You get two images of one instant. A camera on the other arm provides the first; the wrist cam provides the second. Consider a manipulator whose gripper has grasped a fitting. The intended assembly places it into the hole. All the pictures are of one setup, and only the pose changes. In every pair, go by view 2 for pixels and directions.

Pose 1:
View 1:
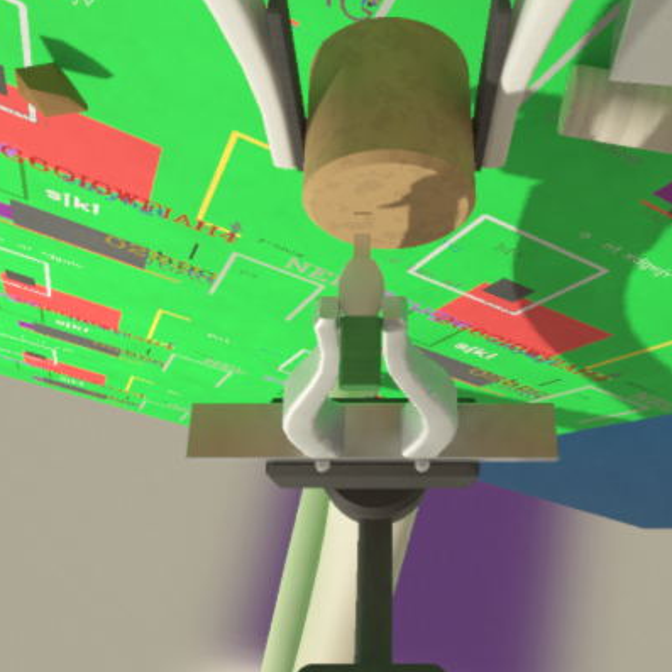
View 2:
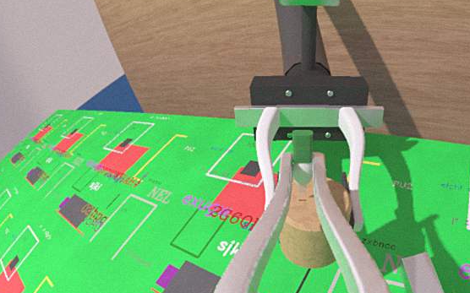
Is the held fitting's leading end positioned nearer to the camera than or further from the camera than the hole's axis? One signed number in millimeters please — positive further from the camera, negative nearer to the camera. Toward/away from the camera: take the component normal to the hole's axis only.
0.0
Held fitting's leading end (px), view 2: (302, 192)
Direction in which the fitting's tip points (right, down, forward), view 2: [0.00, 0.77, 0.64]
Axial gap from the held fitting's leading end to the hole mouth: 5.2 mm

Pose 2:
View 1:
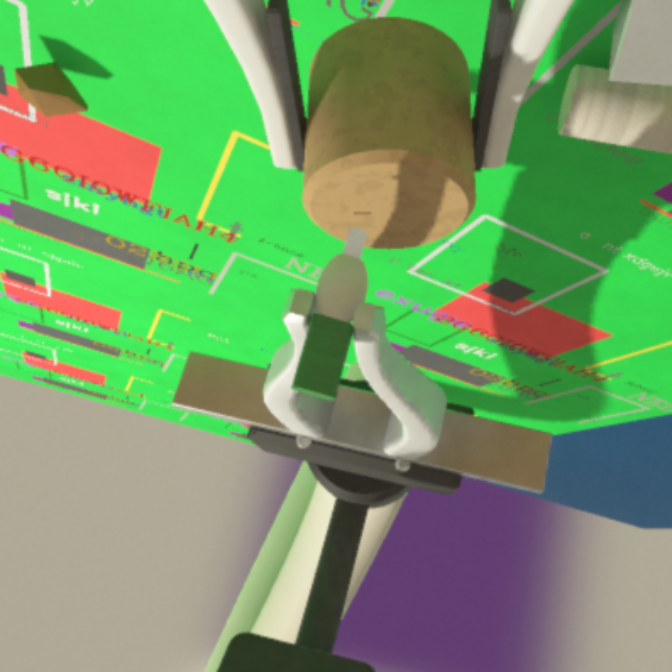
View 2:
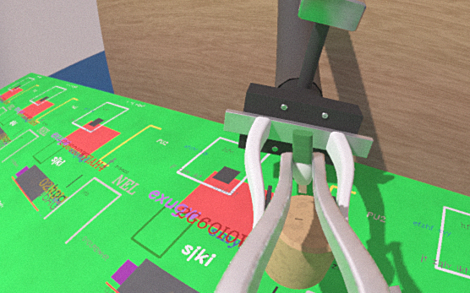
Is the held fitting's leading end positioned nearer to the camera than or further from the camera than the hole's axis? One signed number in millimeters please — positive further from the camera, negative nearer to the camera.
8.3
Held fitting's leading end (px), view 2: (302, 192)
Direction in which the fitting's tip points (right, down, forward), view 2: [0.00, 0.77, 0.64]
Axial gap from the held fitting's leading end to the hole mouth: 9.3 mm

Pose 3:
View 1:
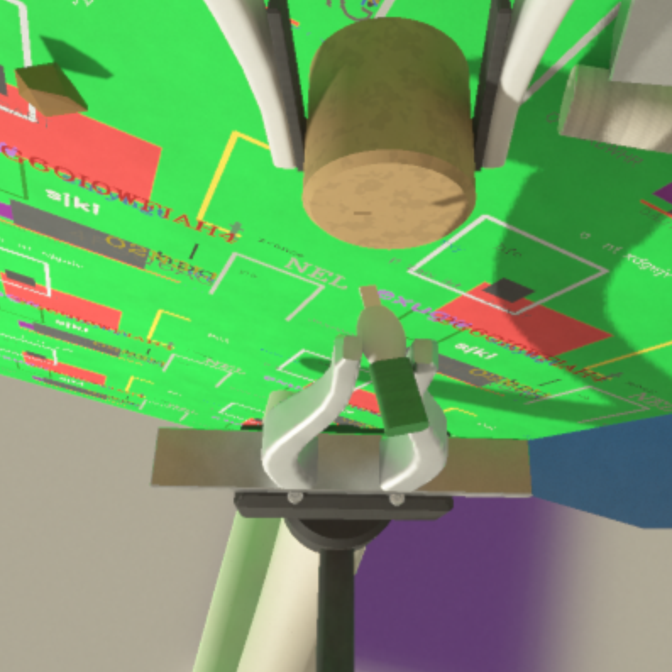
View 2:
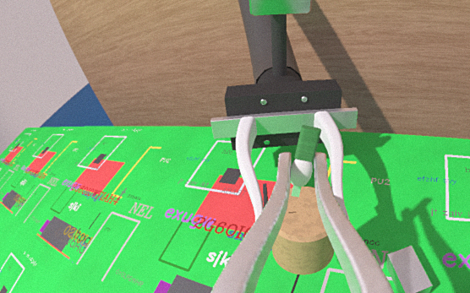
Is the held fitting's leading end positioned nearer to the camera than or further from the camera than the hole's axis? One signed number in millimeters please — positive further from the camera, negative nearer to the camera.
-3.4
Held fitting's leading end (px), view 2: (295, 196)
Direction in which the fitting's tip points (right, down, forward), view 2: [-0.21, 0.87, 0.45]
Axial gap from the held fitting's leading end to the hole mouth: 15.8 mm

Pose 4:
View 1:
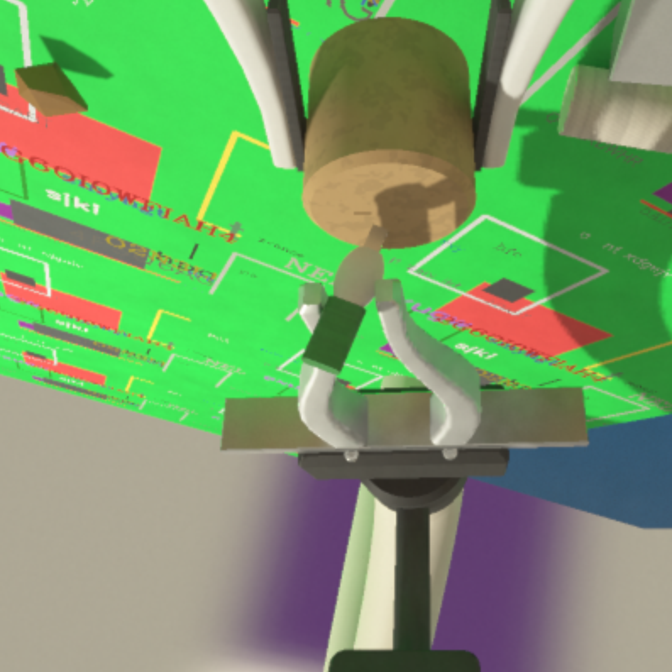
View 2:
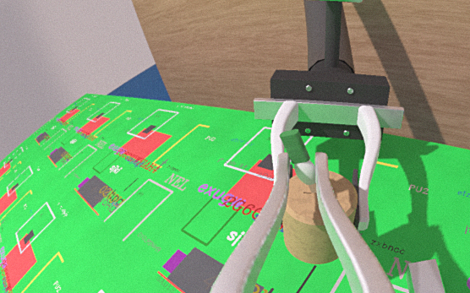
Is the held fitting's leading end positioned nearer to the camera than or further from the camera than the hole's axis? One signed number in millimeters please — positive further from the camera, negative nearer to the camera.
-1.9
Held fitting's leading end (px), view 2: (315, 192)
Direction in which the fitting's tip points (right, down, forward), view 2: [0.34, 0.76, 0.55]
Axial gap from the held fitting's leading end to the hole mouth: 2.6 mm

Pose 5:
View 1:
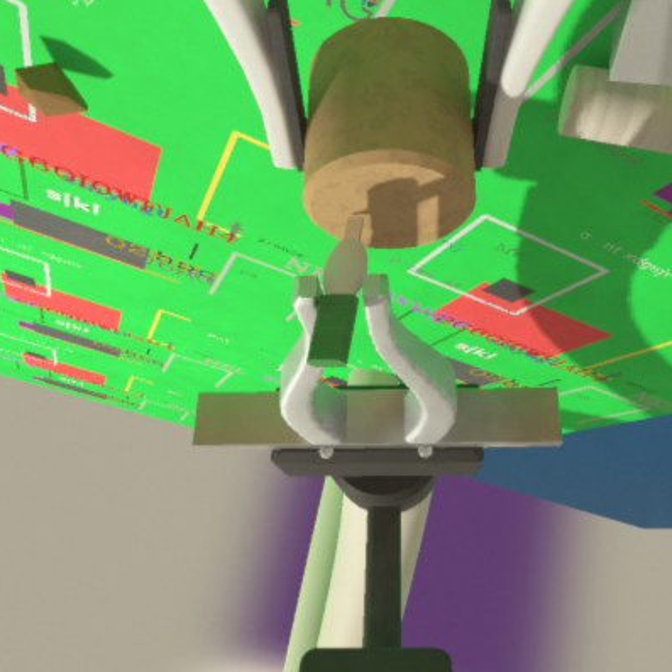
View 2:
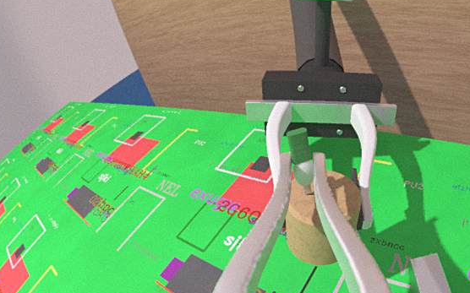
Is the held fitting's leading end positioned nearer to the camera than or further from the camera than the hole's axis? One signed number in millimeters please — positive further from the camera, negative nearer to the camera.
-0.4
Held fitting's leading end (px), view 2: (308, 193)
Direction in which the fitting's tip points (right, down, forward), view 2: [0.15, 0.79, 0.59]
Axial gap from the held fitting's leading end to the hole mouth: 1.0 mm
